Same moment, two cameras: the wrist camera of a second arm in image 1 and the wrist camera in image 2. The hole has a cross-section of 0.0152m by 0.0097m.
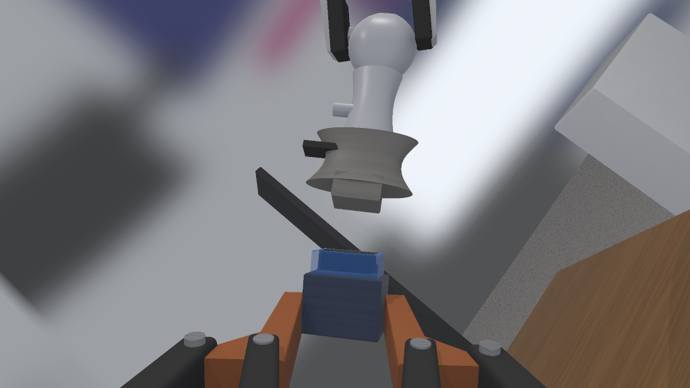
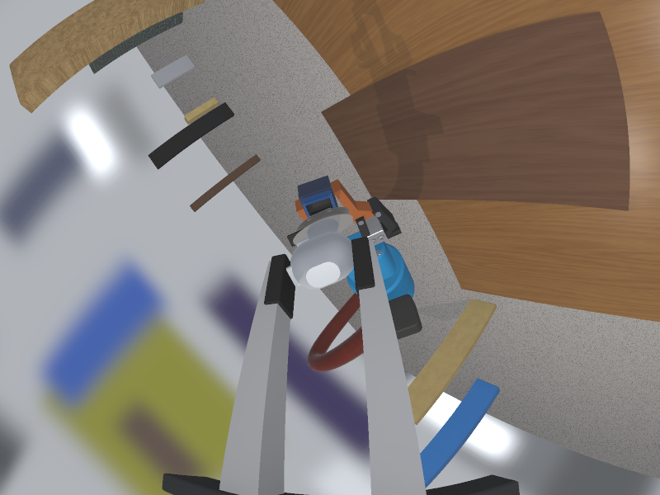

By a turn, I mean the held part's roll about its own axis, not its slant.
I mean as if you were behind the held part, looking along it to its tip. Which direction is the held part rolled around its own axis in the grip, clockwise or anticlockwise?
Anticlockwise
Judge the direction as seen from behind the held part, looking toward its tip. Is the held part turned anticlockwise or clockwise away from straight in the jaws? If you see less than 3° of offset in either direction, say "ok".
Anticlockwise
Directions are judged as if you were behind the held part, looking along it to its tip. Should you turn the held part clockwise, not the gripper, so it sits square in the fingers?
Yes
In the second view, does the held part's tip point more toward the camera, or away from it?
Away
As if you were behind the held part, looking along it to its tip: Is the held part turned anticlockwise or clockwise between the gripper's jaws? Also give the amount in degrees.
Anticlockwise, 9°
